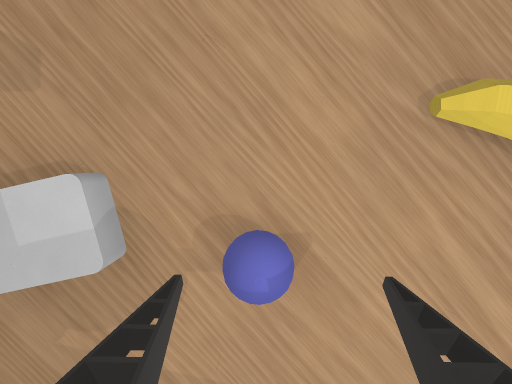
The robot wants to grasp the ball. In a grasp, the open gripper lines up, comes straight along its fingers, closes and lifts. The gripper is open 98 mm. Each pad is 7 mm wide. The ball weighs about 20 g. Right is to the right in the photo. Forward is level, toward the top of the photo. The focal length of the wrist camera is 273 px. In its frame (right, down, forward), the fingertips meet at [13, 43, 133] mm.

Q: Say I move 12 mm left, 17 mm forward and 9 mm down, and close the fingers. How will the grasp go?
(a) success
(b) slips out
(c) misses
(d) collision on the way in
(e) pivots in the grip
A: b

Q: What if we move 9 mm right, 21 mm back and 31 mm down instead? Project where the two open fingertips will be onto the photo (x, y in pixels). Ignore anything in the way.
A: [212, 290] and [374, 292]

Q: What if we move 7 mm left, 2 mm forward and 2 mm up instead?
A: [167, 277] and [371, 279]

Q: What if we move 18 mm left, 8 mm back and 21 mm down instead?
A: [161, 276] and [334, 278]

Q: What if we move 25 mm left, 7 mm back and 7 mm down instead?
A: [139, 286] and [328, 288]

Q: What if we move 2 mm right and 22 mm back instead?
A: [186, 321] and [385, 323]

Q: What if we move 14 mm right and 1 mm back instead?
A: [210, 281] and [412, 283]

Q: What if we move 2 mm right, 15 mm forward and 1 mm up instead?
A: [185, 249] and [390, 250]
